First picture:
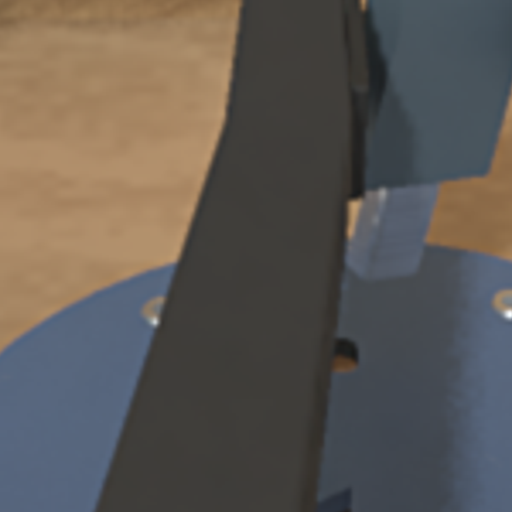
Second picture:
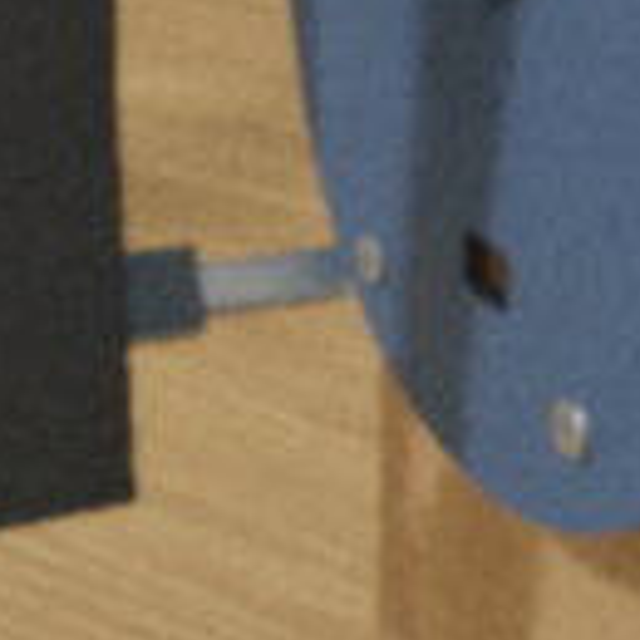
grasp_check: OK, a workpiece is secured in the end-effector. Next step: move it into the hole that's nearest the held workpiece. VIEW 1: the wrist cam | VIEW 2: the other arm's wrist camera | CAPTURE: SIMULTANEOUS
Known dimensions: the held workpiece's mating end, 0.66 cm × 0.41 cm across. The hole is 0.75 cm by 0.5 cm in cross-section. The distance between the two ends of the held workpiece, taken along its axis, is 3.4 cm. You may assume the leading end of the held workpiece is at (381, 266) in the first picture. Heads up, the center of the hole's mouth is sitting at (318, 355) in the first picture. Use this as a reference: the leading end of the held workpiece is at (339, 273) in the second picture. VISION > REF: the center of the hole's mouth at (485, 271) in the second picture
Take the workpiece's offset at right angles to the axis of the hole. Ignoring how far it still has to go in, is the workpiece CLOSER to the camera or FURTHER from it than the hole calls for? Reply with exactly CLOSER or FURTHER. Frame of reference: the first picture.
FURTHER

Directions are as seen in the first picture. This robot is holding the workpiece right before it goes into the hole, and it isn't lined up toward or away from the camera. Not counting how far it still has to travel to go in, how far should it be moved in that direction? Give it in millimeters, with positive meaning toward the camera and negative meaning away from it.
+1.3 mm

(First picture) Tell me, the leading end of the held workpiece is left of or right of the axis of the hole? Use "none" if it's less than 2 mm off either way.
right

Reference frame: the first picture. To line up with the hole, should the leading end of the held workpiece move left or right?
left

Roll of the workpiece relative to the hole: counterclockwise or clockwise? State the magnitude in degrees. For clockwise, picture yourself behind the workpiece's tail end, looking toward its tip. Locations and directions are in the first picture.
28° counterclockwise

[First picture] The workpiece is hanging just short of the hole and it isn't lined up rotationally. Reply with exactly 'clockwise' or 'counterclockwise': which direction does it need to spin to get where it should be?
clockwise

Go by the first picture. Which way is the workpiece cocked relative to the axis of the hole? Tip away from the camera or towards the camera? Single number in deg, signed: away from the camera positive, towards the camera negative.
-5

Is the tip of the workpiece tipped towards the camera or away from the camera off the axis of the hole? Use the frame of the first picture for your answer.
towards

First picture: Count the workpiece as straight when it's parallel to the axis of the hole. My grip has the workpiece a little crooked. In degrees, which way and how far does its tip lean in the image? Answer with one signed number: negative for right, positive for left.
11°

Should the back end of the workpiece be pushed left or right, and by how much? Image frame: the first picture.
Left, 11°
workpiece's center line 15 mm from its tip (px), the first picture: (418, 128)
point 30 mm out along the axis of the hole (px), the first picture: (327, 87)
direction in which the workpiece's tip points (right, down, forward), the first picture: [-0.25, 0.92, 0.29]
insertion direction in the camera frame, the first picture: [-0.07, 0.92, 0.39]
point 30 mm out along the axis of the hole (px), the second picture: (90, 334)
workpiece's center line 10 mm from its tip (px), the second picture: (207, 292)
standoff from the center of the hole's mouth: 9.5 mm
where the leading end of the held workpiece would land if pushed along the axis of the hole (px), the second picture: (451, 256)
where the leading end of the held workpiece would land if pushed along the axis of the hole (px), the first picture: (377, 347)
